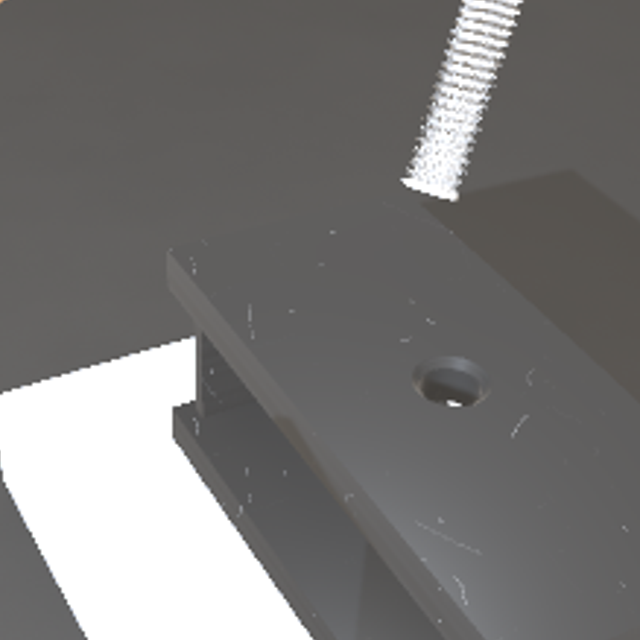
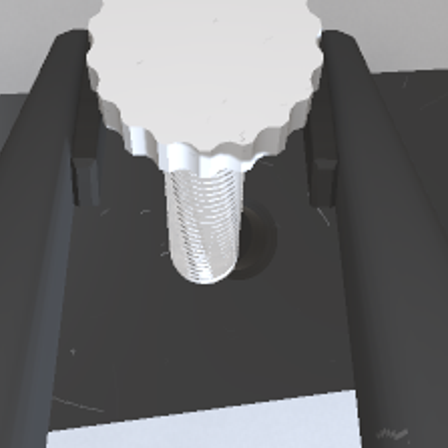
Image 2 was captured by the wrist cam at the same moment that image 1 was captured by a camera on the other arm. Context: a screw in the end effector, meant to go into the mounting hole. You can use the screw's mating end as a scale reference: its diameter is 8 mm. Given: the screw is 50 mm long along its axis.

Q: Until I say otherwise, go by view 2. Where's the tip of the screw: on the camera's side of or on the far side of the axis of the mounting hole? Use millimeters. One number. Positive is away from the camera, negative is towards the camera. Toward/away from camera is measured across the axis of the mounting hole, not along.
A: -11.7
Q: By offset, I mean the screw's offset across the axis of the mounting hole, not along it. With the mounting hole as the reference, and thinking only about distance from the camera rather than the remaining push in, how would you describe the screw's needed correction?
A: Further from the camera
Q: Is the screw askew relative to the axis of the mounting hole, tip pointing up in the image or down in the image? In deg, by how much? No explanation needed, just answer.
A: 19.2° down
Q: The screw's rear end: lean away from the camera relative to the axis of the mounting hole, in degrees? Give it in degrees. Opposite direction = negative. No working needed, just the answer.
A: -22.5
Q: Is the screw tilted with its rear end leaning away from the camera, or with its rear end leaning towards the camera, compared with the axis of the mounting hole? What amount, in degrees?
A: 22.5° towards
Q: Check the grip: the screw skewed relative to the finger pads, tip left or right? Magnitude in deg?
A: 0.0°
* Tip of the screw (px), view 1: (429, 191)
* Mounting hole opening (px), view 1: (451, 380)
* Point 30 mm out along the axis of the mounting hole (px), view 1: (478, 189)
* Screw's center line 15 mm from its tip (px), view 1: (464, 84)
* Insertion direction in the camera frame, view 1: [-0.05, 0.72, 0.69]
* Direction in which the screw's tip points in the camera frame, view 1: [-0.30, 0.91, 0.30]
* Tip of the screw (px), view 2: (204, 251)
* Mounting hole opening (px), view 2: (239, 238)
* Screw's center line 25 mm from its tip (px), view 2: (204, 165)
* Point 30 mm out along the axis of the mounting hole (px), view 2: (324, 258)
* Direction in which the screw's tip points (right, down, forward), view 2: [0.01, 0.53, 0.85]
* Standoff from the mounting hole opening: 23.0 mm
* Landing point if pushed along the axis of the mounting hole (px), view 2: (153, 237)
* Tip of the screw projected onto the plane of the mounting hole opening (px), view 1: (413, 331)
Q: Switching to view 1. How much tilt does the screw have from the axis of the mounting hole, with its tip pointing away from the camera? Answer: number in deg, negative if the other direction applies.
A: -27.1
